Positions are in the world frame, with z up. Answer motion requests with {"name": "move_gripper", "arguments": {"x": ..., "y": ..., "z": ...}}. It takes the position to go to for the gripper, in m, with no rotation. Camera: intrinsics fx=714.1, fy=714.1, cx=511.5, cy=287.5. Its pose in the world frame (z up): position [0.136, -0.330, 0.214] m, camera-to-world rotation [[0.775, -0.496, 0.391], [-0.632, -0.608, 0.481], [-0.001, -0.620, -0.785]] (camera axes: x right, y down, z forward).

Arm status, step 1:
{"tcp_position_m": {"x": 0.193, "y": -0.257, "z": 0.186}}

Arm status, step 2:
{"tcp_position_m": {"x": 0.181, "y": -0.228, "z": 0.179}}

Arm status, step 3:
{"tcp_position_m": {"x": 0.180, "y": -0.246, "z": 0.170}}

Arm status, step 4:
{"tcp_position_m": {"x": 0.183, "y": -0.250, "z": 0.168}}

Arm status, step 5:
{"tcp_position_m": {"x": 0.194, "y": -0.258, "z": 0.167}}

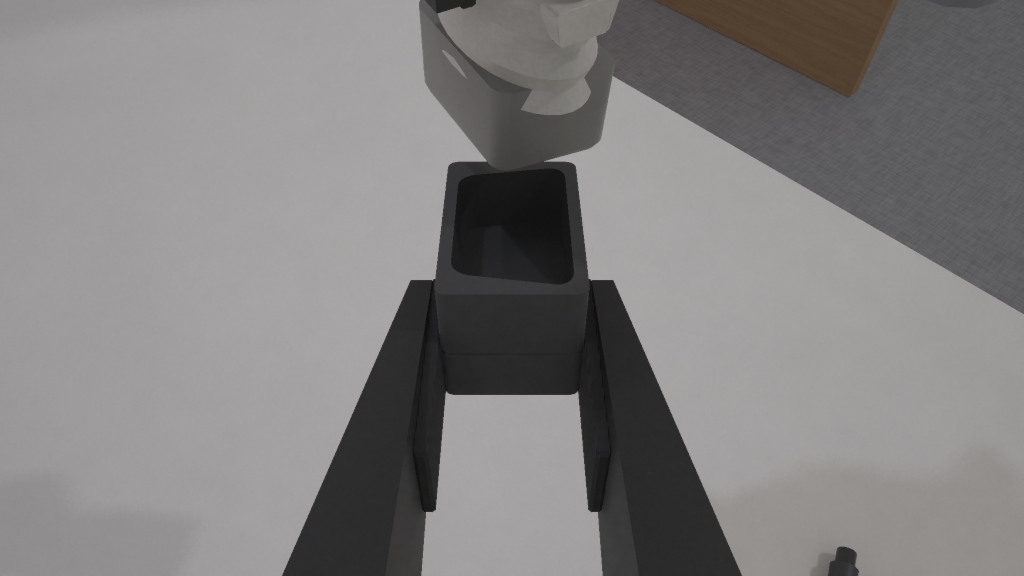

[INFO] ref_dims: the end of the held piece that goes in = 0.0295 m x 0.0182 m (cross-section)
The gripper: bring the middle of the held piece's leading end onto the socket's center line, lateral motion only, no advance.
{"name": "move_gripper", "arguments": {"x": 0.187, "y": -0.268, "z": 0.169}}

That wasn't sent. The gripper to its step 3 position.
{"name": "move_gripper", "arguments": {"x": 0.180, "y": -0.246, "z": 0.170}}
